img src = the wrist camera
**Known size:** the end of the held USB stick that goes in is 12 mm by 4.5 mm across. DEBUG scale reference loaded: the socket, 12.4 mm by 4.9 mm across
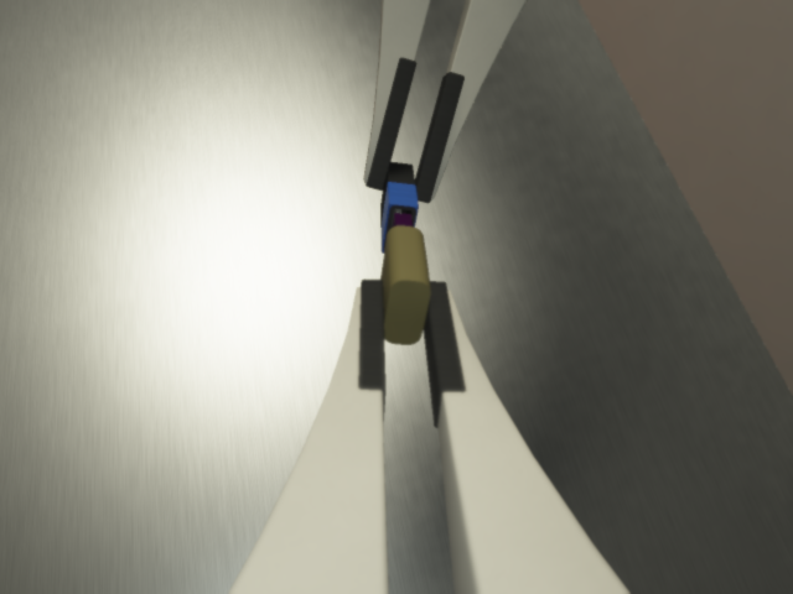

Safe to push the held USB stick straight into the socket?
Yes. It's lined up and straight, so slide it straight in.
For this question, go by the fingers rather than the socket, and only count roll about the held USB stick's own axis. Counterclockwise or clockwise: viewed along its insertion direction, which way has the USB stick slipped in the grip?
It has slipped clockwise in the grip.
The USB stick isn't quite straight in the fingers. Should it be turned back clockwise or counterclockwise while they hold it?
It should be turned back counterclockwise, 5 degrees.
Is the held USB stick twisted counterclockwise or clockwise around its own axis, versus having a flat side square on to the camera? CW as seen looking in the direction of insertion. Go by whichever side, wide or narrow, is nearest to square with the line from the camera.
Clockwise
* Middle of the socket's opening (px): (399, 230)
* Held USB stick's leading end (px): (399, 233)
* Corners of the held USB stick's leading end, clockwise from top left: (394, 212), (411, 214), (404, 254), (388, 252)
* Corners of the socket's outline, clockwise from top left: (393, 208), (412, 210), (405, 251), (387, 249)
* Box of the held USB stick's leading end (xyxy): [388, 212, 411, 254]
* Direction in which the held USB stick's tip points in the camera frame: [-0.02, -0.56, 0.83]
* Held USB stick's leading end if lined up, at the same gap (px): (399, 233)
